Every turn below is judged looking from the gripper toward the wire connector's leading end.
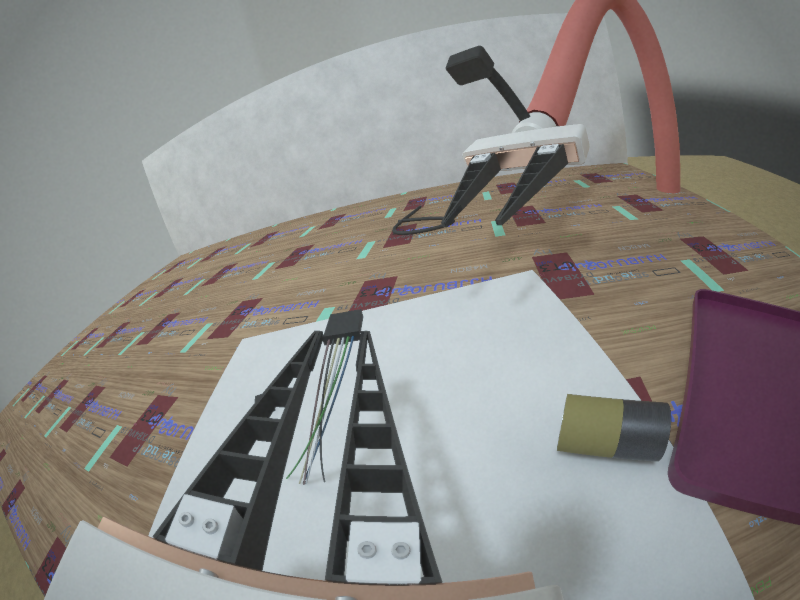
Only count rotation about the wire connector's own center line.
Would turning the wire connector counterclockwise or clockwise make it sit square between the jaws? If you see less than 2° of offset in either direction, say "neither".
Clockwise
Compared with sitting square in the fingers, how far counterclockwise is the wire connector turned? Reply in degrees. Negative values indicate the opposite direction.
11
